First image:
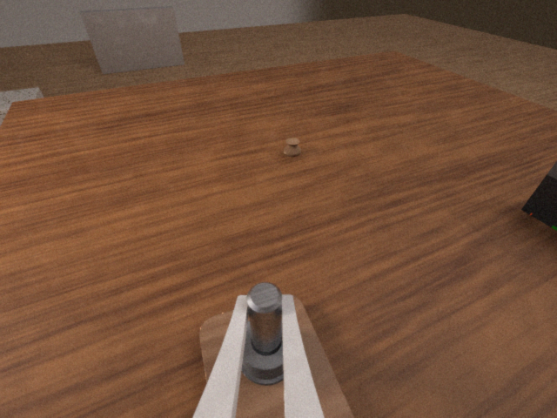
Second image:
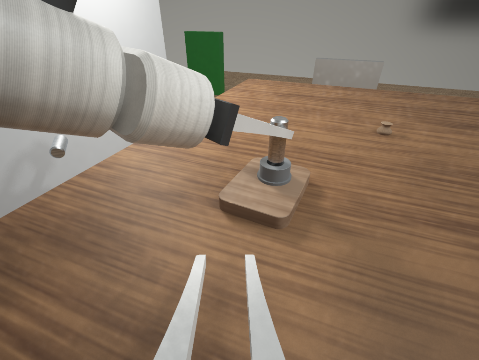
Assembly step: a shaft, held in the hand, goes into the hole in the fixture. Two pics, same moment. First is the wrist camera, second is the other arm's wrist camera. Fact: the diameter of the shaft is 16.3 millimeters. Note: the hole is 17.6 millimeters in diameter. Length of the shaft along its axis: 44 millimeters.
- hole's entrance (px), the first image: (266, 339)
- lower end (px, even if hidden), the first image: (266, 338)
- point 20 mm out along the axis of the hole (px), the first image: (265, 321)
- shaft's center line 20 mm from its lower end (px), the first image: (265, 320)
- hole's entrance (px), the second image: (275, 162)
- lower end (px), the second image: (275, 160)
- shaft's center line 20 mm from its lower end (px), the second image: (277, 142)
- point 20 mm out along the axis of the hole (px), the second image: (277, 143)
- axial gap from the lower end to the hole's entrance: 1.5 mm
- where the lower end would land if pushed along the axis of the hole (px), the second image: (275, 162)
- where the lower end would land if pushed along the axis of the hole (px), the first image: (266, 339)
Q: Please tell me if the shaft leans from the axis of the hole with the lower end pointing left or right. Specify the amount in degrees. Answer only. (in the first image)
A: 0°
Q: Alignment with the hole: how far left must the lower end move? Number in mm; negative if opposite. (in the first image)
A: 0.0
